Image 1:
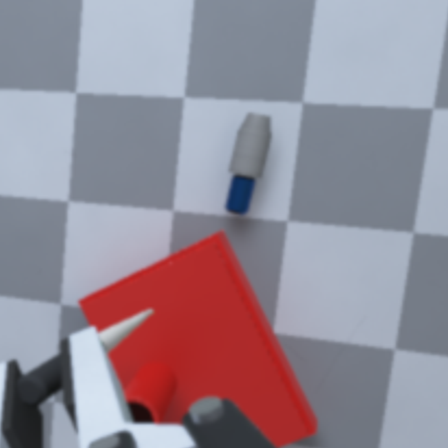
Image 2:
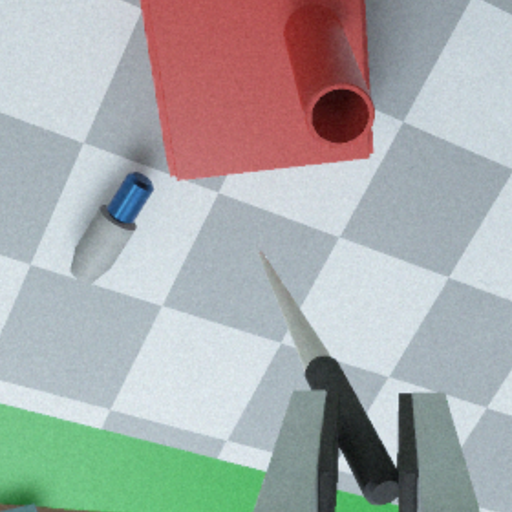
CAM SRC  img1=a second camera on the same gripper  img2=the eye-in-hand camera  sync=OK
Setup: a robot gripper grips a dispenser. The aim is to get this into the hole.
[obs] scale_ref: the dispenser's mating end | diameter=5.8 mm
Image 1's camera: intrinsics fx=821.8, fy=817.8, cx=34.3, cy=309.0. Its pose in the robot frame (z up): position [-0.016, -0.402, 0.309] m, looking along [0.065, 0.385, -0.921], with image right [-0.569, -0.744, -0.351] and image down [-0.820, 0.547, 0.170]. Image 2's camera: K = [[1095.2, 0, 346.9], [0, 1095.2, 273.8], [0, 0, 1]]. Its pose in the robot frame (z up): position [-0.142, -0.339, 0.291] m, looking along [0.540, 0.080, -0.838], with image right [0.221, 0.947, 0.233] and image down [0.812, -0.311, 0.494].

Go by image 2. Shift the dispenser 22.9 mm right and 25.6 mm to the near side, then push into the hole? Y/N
No. Swing the dispenser's tail end 10 degrees left, pivoting on its tip. Then make that move, and guide it straight in.
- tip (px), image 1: (151, 311)
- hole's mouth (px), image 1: (133, 421)
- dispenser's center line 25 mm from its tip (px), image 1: (122, 330)
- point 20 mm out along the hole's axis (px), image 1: (122, 440)
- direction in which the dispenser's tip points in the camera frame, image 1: [0.42, -0.19, 0.89]
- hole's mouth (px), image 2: (340, 116)
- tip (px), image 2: (260, 253)
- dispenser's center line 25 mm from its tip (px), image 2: (291, 312)
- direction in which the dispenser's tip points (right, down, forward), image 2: [-0.31, -0.49, 0.82]
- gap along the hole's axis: 5.3 mm
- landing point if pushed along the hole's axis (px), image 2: (259, 242)
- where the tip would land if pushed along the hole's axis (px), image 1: (153, 308)
